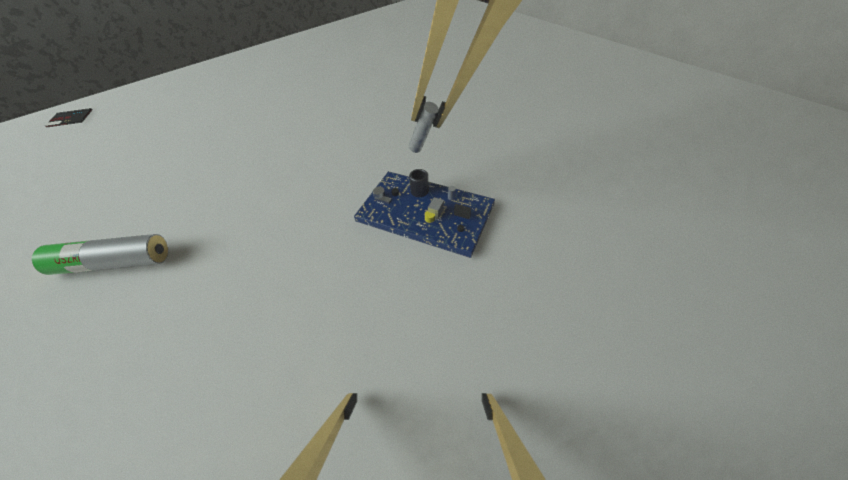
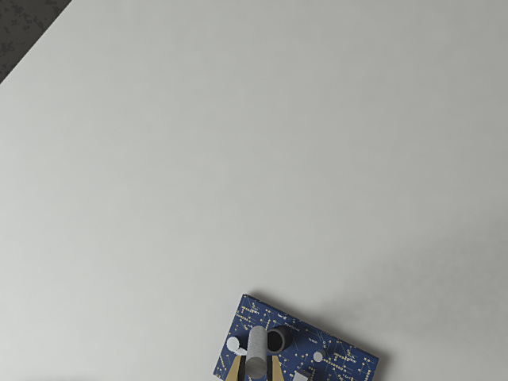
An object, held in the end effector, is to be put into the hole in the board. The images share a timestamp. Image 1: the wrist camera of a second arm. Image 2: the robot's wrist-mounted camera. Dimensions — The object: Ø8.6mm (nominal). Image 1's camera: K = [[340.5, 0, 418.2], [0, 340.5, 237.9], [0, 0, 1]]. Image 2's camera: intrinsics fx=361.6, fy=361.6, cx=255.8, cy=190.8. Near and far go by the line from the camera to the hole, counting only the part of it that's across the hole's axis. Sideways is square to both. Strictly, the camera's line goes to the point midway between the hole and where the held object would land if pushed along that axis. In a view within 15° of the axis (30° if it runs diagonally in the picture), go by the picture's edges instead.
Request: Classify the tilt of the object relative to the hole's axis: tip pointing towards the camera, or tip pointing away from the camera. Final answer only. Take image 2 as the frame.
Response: Away
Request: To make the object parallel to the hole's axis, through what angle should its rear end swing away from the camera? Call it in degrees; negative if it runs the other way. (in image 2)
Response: 12
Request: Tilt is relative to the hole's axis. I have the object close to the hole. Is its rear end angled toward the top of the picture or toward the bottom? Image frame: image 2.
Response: Bottom
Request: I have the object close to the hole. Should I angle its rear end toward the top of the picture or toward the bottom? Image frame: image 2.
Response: Top
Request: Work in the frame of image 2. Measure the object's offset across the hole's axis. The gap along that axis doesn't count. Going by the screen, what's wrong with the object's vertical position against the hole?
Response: It's high
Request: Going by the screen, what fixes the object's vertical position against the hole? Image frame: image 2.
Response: Bring it lower
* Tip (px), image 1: (415, 147)
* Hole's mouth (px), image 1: (418, 174)
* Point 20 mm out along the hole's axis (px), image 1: (417, 148)
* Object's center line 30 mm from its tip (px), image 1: (429, 111)
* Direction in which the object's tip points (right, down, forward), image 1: [-0.27, 0.42, 0.87]
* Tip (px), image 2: (258, 334)
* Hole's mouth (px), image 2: (273, 341)
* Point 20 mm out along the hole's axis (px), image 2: (259, 348)
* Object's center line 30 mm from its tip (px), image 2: (256, 364)
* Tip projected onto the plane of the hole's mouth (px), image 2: (270, 330)
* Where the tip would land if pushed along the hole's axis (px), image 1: (416, 169)
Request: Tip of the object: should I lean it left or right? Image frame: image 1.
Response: Right.
